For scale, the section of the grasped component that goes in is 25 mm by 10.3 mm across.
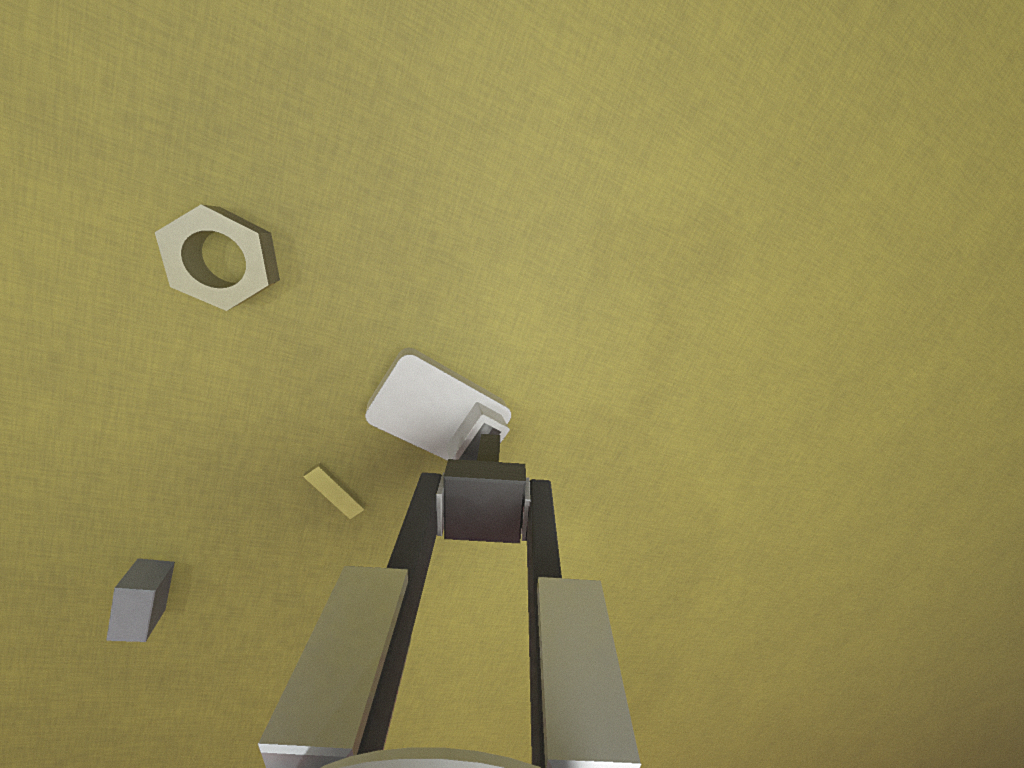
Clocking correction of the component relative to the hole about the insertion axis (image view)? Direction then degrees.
CW 32.4 deg
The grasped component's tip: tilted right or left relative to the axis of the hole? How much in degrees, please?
15.5° right
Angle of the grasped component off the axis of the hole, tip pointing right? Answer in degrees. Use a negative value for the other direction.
15.5
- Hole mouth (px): [479, 446]
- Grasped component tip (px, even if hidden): [490, 453]
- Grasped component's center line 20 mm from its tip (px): [487, 475]
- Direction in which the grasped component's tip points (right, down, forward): [0.02, -0.40, 0.92]
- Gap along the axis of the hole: 0.009 m
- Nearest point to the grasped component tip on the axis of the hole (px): [482, 454]
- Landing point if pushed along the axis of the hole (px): [486, 444]
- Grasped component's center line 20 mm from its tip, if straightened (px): [498, 473]
